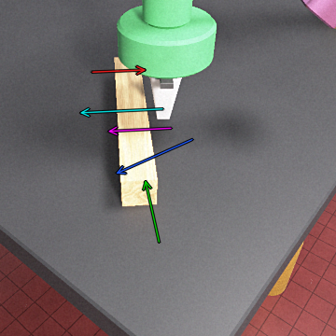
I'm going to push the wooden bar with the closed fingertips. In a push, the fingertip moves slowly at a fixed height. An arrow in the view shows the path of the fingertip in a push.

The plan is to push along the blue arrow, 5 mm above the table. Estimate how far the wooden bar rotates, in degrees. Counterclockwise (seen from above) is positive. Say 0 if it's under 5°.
-20
